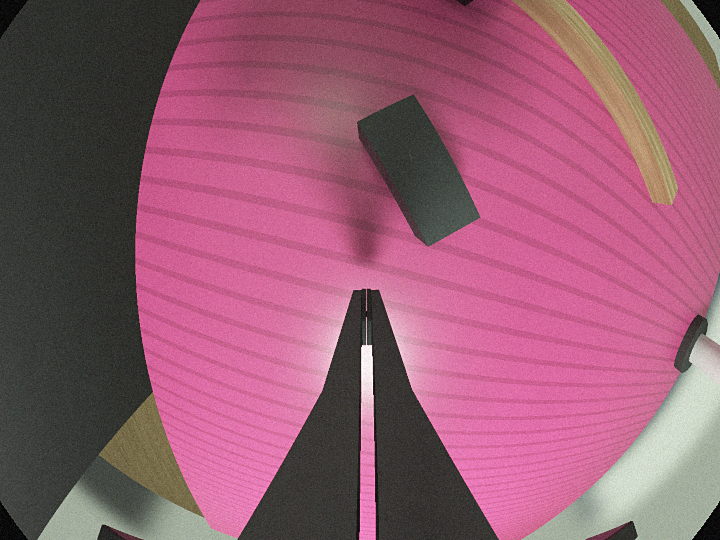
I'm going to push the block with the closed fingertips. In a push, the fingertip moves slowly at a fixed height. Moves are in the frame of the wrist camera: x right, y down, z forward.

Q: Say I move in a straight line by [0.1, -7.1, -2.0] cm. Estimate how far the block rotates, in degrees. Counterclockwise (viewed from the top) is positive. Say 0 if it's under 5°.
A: -16

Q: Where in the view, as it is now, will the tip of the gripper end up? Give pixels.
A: [370, 133]

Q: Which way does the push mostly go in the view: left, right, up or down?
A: up

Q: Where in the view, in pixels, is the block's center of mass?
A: [415, 171]
